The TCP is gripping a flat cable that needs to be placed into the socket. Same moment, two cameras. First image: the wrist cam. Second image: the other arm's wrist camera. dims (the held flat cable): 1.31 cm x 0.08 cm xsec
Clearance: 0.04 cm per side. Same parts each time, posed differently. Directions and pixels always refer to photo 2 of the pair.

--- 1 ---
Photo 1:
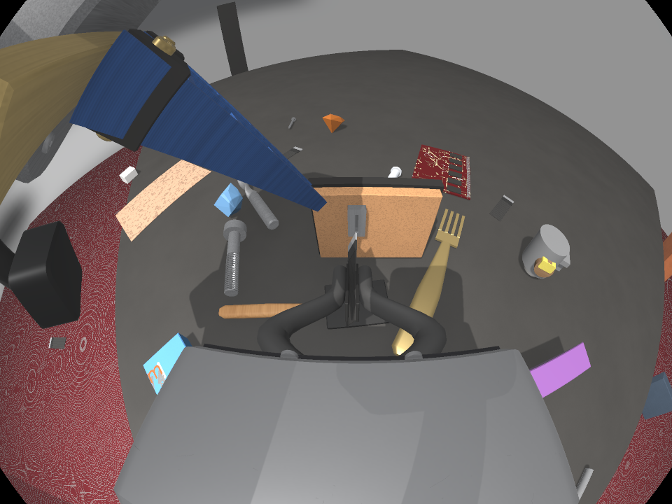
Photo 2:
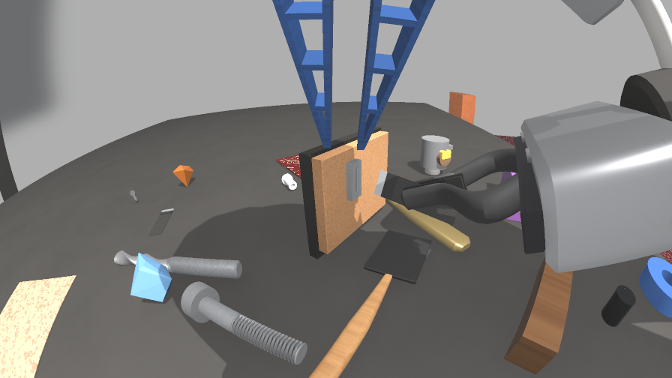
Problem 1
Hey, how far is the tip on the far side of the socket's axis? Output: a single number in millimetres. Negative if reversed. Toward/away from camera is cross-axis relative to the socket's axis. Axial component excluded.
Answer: -3.8

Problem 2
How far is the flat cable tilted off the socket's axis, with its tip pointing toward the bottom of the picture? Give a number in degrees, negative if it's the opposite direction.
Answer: -6

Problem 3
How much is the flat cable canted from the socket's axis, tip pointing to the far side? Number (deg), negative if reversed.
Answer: -3
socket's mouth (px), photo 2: [356, 180]
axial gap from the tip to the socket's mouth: 14.4 mm

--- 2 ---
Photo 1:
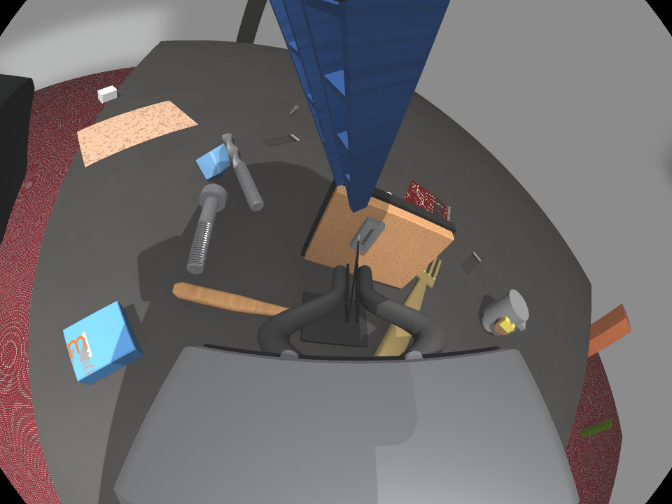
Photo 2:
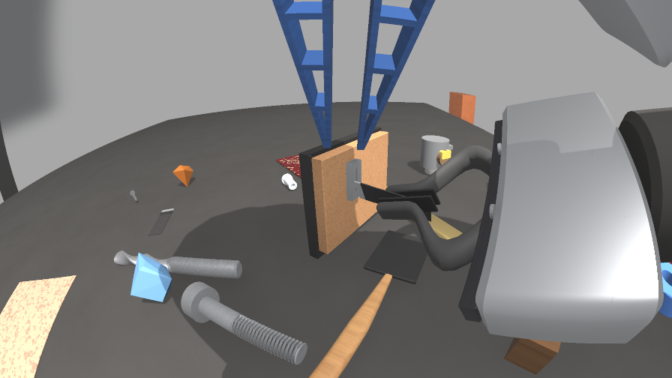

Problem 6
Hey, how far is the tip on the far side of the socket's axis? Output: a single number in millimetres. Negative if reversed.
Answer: -0.3

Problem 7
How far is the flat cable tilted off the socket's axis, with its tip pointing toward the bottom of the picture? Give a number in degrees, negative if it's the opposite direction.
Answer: -2

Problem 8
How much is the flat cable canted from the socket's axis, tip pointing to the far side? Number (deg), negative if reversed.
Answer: 4
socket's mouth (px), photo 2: [356, 180]
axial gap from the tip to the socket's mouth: 2.0 mm

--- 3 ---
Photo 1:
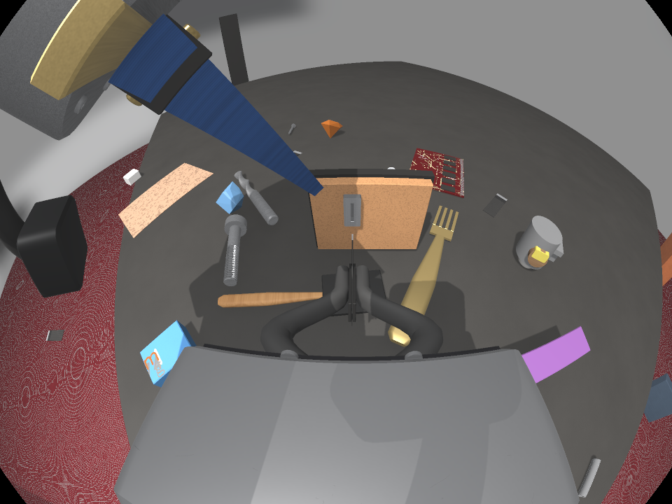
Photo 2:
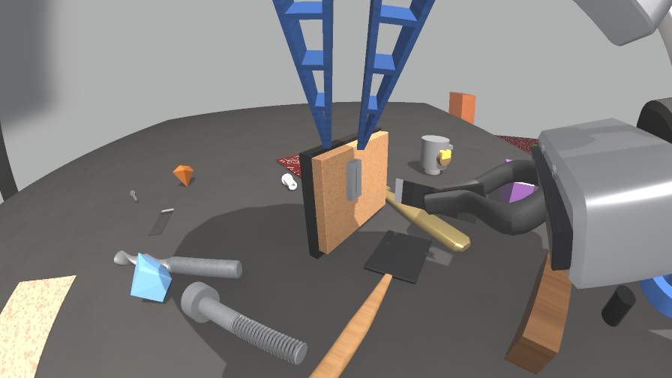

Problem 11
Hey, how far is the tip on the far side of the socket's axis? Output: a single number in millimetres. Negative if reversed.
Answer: 0.0

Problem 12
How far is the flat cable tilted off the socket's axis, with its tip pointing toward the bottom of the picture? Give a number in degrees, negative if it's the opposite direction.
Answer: 0

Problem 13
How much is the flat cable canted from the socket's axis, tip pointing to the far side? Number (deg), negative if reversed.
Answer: 0
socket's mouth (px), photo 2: [356, 180]
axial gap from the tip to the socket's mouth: 23.9 mm

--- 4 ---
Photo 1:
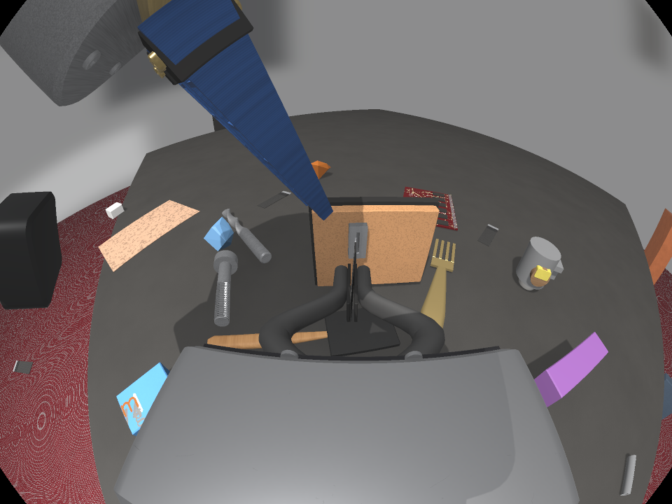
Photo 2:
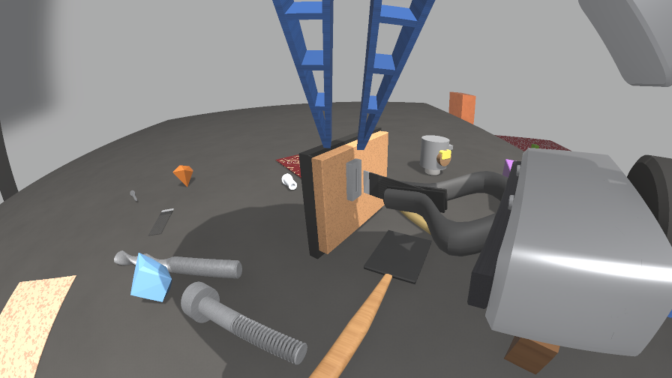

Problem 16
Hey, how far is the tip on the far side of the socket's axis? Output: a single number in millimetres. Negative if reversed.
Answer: -2.2

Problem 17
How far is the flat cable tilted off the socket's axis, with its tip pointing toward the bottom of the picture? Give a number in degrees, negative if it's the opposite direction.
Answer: -4

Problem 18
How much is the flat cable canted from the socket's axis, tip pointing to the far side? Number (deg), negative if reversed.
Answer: 8
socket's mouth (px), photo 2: [356, 180]
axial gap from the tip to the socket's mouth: 5.7 mm
